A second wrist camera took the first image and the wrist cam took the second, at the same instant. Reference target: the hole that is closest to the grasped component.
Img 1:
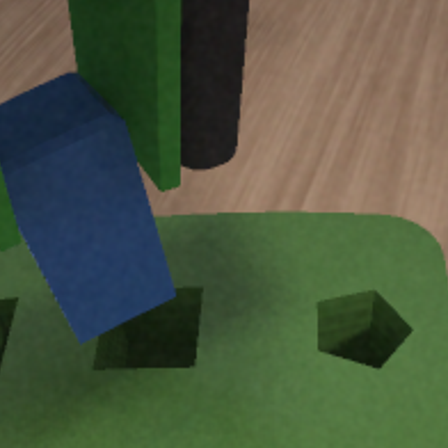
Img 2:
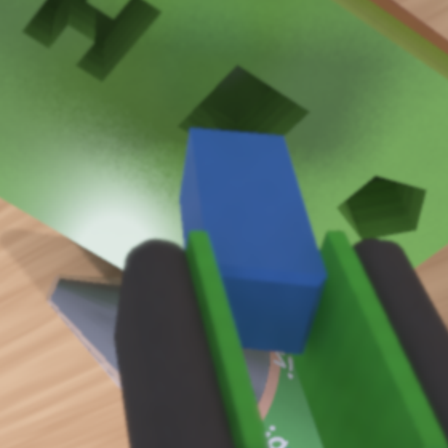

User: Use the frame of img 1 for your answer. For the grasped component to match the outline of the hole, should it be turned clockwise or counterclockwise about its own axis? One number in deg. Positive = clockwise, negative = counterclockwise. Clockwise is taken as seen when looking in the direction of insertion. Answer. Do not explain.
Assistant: 31
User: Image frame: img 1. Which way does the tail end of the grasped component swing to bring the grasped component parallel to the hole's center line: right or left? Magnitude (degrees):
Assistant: 0 deg
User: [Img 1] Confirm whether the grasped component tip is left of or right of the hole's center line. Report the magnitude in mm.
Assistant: left, 3 mm
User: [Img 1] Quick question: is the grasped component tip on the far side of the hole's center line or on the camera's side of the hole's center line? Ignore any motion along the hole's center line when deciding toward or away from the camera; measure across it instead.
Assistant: camera's side
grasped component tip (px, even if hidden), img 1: (110, 291)
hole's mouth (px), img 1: (148, 326)
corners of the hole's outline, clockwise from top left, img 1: (107, 291), (203, 286), (195, 367), (92, 370)
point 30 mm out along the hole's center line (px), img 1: (85, 152)
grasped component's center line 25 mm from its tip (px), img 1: (41, 128)
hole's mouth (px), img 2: (242, 119)
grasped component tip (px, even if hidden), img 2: (228, 164)
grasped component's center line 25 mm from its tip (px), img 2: (255, 303)
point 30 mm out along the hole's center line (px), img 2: (278, 266)
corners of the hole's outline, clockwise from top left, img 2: (237, 64), (310, 112), (247, 170), (177, 126)
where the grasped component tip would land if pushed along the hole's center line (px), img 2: (220, 122)
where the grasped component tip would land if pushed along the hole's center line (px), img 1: (130, 341)
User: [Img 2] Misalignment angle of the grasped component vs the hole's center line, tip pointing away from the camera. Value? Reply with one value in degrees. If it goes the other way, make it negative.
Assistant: 0
